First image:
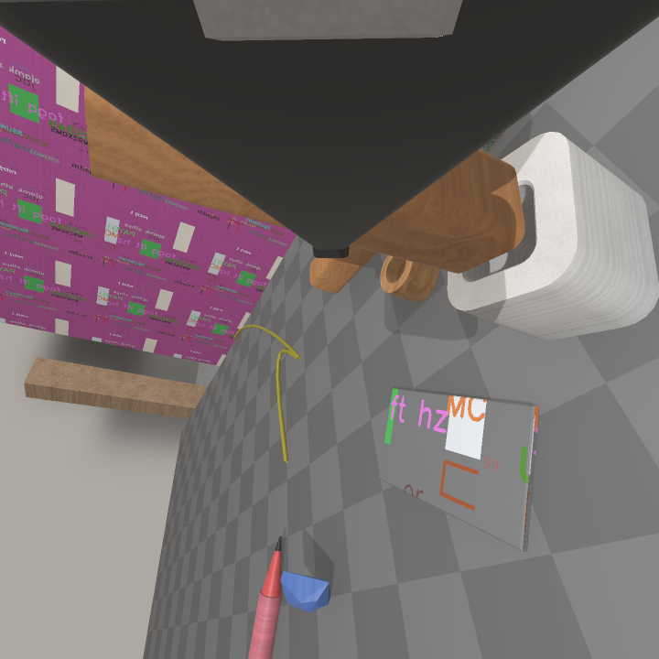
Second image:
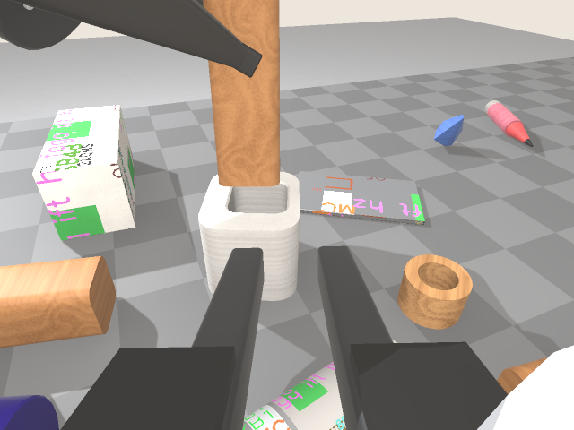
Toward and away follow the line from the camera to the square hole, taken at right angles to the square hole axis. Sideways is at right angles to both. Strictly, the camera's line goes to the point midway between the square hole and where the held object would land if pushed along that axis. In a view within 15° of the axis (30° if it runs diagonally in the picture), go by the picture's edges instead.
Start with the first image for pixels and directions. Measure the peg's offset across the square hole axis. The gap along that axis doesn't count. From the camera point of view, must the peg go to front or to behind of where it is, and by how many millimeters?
To behind, 3.6 mm

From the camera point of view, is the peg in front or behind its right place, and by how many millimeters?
In front, 3.6 mm

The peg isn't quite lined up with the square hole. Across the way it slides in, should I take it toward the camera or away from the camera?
away

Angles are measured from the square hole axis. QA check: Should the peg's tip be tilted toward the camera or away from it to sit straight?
The tip should be tilted 6° toward the camera.

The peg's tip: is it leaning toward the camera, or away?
away

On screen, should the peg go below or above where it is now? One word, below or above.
below

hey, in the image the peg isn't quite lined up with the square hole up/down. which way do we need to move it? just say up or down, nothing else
down

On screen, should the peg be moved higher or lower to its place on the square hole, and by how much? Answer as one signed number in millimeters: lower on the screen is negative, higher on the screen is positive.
-1.6 mm

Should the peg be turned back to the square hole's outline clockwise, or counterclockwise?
clockwise

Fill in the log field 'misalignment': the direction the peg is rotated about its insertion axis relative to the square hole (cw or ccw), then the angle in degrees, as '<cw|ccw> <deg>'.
ccw 2

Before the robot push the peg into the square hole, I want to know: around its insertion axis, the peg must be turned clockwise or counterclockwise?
Clockwise

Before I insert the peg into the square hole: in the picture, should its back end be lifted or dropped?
Lifted

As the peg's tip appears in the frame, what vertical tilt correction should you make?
Tip tilted down

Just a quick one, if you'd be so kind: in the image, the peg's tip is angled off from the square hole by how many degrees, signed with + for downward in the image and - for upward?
-5°
